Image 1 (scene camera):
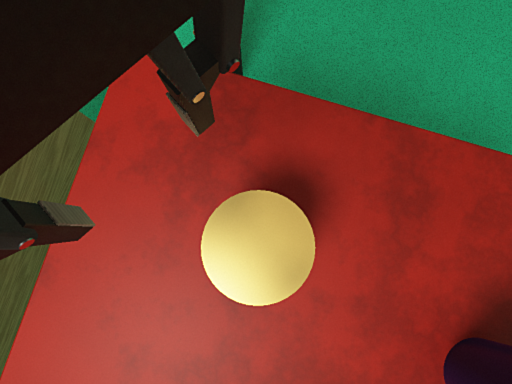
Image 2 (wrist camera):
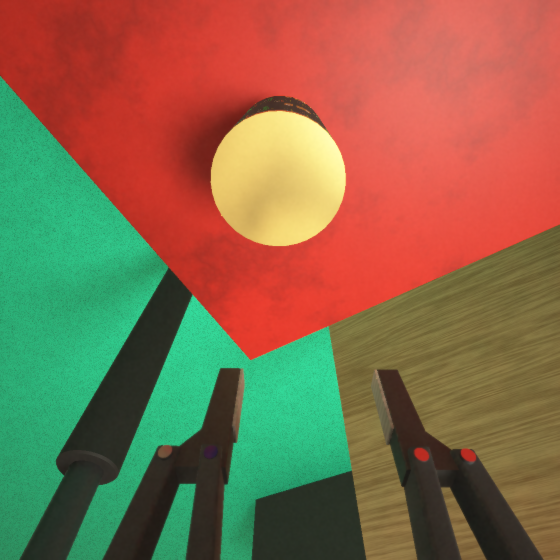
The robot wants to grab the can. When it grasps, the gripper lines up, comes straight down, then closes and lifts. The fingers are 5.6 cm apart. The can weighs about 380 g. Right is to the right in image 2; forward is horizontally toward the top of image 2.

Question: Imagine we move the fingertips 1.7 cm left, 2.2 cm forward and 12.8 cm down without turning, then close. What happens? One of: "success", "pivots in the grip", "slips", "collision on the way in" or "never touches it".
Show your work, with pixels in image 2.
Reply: Open fingertips: (236, 218) and (314, 218)
Their height above the table: 6.4 cm
Way in: clear.
The fingers overlap it by 4.6 cm from their tips.
They meet a corner or a slope.
That's too steep for friction to hold.
Answer: slips

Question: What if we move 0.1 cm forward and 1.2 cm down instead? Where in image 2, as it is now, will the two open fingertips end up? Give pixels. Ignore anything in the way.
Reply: (246, 356) and (367, 357)

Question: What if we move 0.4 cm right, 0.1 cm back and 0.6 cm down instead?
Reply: (254, 367) and (377, 368)

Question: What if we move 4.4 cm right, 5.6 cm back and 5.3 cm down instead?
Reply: (324, 375) and (411, 375)

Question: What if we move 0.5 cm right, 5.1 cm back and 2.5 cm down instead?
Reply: (262, 405) and (359, 406)

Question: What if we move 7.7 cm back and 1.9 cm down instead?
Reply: (254, 442) and (347, 443)

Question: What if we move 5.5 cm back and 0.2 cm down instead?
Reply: (250, 446) and (356, 447)

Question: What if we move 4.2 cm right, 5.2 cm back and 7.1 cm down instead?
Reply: (320, 352) and (401, 352)

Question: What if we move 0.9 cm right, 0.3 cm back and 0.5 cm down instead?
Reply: (264, 373) and (388, 374)
